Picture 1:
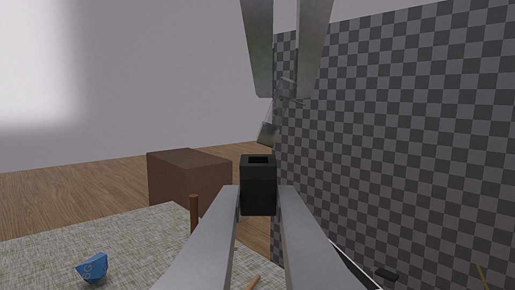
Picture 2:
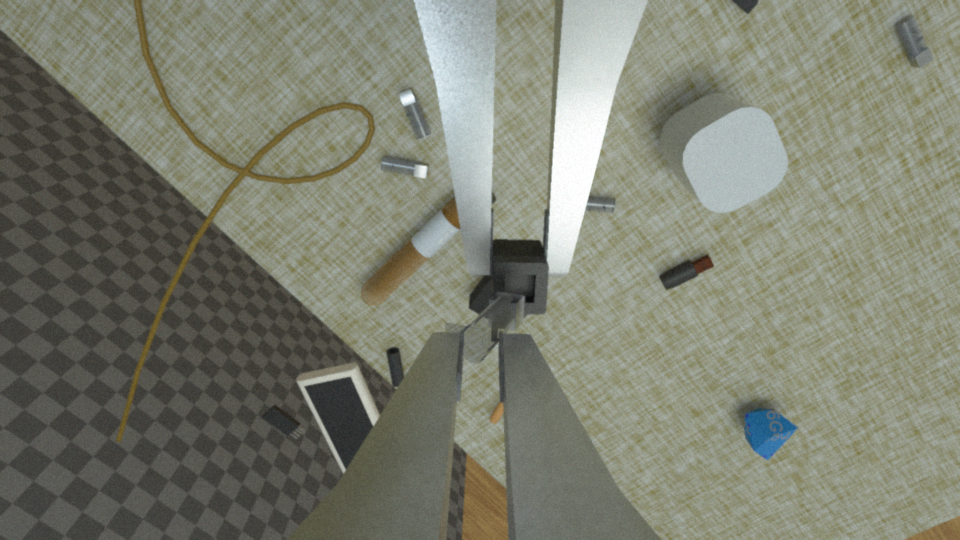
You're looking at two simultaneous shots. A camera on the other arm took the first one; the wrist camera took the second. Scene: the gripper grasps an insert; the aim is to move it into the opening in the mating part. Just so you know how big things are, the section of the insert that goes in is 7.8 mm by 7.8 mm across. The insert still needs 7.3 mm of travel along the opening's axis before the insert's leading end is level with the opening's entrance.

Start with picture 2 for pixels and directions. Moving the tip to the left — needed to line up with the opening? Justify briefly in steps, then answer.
Tip at (511, 305), opening at (519, 288)
Gap along the axis ≈ 7.3 mm
Pushed straight in, it lands at (510, 296)
Its miss has a component of 10.4 px to the left
Scale that way ≈ 3.41 px/mm
Offset = 10.4 / 3.41 = 3.0 mm
Answer: no
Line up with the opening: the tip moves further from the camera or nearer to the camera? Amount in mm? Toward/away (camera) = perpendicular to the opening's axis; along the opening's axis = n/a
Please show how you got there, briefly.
Picture 2: tip at (511, 305), opening at (519, 288)
Picture 1: tip at (264, 142), opening at (258, 159)
Let g be the gap along the axis, d the offset away from picture 2's camera, and s the offset to the right in picture 2
s ≈ -3.1 mm
In picture 2 it looks 4.4 mm out along the axis: 0.37 g + 0.93 d + 0.02 s = 4.4
In picture 1 it looks 7.6 mm out along the axis: 0.95 g + 0.32 d - 0.05 s = 7.6
Solving: g = 7.2 mm, d = 1.9 mm
Answer: 1.9 mm nearer
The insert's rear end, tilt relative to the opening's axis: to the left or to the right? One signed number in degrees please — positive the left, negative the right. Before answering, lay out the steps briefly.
Tip at (511, 305)
20 mm back along its center line: (487, 330)
If it were straight, that would be at (514, 337)
The difference has a component of 26.1 px to the left
At about 4.0 px/mm, that's 26.1 / 4.0 = 6.5 mm
Its rear end leans asin(6.5 / 20) = 19° that way, so its tip points to the right
Answer: 19
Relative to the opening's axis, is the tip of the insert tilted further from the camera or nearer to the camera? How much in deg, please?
7 degrees further
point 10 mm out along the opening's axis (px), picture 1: (258, 138)
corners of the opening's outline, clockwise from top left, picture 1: (248, 156), (267, 156), (268, 163), (247, 163)
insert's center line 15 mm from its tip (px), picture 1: (276, 111)
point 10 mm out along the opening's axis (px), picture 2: (521, 302)
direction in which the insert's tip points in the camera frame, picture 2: [0.35, -0.26, 0.90]
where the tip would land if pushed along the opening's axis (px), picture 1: (264, 158)
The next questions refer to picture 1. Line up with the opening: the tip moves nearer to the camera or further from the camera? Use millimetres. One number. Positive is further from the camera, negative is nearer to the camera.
-2.4
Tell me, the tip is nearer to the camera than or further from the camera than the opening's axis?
further
